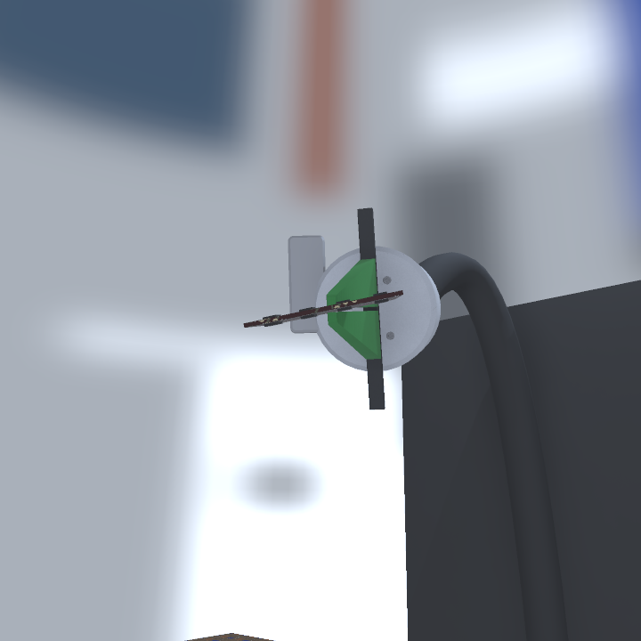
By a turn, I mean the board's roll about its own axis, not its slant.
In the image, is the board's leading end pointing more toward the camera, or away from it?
toward
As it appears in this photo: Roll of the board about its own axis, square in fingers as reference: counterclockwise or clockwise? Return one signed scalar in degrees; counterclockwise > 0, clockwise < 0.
+8
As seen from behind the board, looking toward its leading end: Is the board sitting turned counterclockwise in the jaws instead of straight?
no
